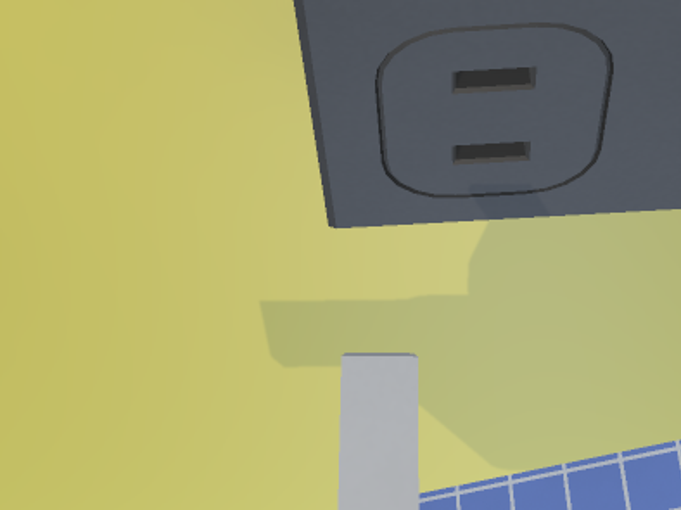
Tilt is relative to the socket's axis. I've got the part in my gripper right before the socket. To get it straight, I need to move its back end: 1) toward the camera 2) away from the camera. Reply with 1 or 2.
1
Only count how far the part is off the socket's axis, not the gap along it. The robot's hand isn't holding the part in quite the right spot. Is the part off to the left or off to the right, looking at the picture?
It's off to the left.
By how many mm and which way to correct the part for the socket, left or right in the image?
13 mm right
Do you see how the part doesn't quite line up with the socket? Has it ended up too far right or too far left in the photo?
It's ended up too far left.
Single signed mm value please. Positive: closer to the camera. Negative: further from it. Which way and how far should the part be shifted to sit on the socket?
-4
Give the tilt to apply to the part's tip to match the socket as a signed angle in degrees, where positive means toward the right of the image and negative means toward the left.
-4°
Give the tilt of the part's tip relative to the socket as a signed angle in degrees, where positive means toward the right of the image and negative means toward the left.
+4°
